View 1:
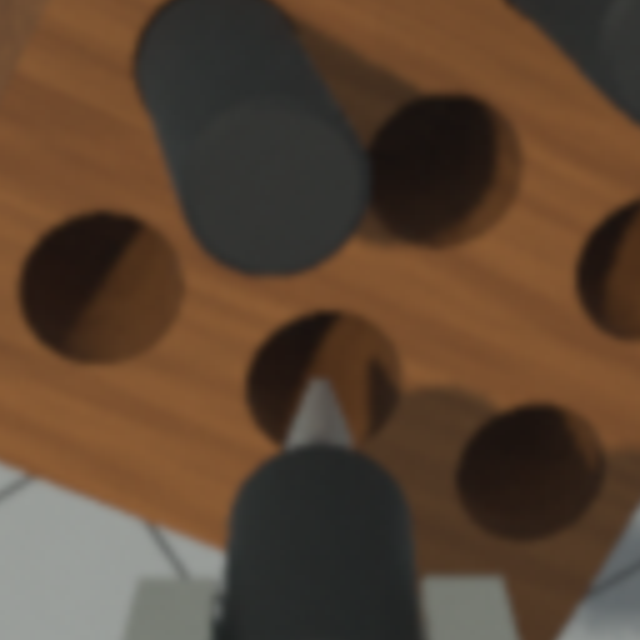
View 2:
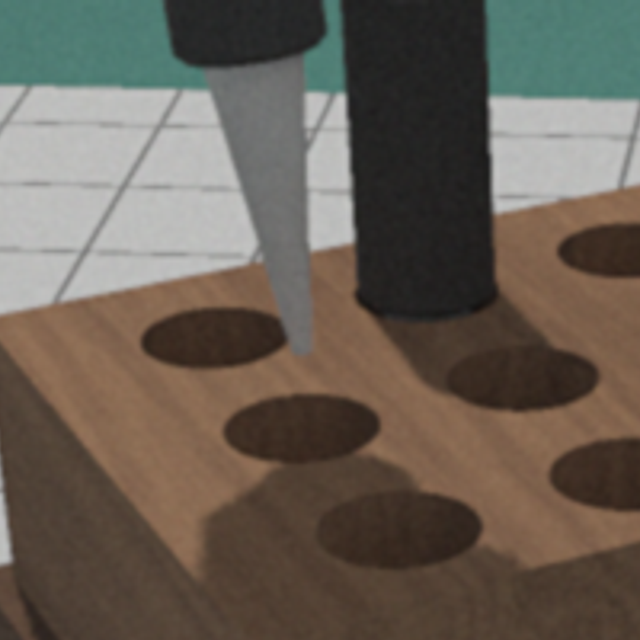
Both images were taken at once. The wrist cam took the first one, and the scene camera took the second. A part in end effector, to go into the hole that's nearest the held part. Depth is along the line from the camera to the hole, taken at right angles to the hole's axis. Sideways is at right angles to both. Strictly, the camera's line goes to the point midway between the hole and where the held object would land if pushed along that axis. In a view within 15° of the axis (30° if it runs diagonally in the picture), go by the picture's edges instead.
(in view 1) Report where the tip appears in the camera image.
(320, 389)
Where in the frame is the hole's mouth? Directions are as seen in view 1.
(324, 384)
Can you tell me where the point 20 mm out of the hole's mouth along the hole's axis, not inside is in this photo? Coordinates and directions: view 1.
(360, 469)
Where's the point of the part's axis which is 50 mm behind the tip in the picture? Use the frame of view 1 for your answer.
(320, 624)
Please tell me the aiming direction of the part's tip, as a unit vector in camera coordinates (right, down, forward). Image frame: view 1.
[0.00, -0.33, 0.94]
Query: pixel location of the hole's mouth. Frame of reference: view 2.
(302, 427)
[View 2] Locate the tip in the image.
(302, 352)
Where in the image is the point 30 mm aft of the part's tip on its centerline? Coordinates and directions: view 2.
(254, 65)
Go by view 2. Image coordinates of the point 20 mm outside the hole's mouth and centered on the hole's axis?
(289, 249)
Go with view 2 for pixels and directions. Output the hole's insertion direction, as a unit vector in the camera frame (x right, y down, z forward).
[0.01, 0.84, 0.54]
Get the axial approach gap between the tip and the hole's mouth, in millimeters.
7.1 mm
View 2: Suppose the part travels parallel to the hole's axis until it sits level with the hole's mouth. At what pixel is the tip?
(307, 414)
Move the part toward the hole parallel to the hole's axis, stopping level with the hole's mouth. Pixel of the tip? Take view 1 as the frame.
(308, 360)
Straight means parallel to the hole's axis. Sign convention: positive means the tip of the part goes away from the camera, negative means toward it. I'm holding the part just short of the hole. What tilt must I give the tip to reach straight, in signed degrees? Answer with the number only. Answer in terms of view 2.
9
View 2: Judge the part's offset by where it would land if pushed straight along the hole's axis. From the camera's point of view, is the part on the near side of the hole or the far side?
The far side.
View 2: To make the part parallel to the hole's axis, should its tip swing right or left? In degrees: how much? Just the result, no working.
Left, 5°
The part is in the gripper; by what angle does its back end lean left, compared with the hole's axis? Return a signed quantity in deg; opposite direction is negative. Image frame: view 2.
5
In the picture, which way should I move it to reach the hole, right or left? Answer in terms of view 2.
left
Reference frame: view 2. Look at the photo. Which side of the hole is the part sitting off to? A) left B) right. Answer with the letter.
B
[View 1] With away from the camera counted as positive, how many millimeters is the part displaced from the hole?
-3.2 mm
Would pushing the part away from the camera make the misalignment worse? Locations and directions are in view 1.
No
